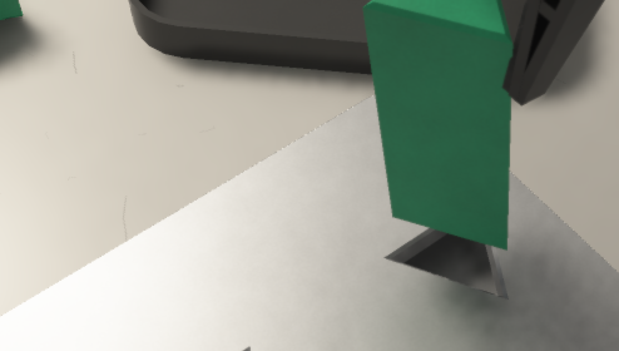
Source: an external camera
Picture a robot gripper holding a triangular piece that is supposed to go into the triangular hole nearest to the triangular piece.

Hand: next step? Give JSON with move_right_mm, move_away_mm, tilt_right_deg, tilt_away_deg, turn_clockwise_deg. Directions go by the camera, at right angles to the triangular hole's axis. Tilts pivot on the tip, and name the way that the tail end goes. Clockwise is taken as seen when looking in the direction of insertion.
{"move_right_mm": 0.8, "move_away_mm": -2.3, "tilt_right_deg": 5, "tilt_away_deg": 6, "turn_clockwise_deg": 0}

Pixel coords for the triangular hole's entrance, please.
(458, 249)

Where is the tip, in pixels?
(461, 207)

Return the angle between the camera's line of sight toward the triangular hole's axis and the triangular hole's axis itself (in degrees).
35°

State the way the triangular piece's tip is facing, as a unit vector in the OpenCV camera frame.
[0.08, 0.45, 0.89]

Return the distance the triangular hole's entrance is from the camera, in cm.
35.2 cm

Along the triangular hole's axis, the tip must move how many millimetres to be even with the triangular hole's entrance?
17.3 mm

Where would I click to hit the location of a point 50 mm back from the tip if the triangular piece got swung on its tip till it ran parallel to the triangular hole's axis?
(477, 85)

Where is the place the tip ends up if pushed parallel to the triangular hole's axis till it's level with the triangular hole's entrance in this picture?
(456, 242)
